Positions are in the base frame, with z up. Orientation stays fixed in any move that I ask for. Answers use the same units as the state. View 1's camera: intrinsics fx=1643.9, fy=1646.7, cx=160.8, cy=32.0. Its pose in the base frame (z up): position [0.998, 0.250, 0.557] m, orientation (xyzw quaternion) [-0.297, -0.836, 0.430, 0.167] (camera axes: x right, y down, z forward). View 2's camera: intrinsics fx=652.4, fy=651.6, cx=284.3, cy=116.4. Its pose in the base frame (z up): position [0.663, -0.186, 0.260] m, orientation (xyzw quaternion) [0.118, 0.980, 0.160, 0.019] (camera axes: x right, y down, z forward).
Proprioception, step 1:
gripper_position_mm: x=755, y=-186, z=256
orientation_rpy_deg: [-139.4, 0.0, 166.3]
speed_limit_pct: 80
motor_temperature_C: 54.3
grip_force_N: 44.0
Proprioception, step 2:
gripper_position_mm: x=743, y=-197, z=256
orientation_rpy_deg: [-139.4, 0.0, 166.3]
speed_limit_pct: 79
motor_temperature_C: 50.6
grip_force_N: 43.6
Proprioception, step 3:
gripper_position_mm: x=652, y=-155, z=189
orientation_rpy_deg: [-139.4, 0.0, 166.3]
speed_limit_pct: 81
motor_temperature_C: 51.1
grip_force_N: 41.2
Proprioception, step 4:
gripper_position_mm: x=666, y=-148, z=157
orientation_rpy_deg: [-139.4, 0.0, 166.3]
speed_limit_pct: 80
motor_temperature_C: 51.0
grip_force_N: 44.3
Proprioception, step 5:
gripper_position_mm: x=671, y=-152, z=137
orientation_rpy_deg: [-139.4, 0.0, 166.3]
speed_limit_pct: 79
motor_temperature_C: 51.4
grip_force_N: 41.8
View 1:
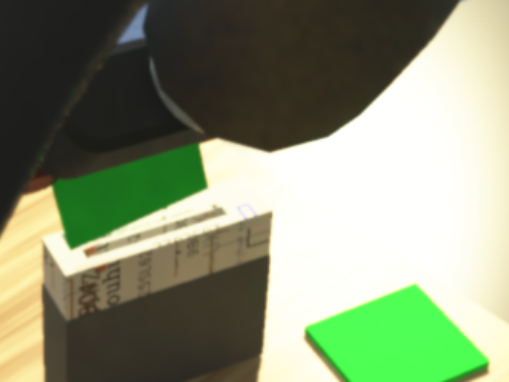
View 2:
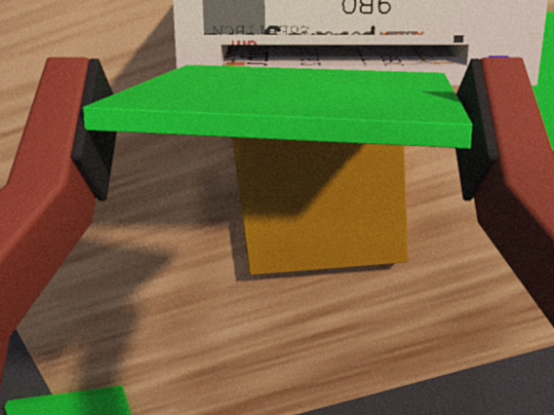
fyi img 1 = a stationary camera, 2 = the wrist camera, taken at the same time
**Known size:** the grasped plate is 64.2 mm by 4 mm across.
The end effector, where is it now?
x=671, y=-152, z=137
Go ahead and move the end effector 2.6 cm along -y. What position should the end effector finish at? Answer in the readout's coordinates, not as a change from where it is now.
x=671, y=-178, z=137
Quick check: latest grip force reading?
41.8 N
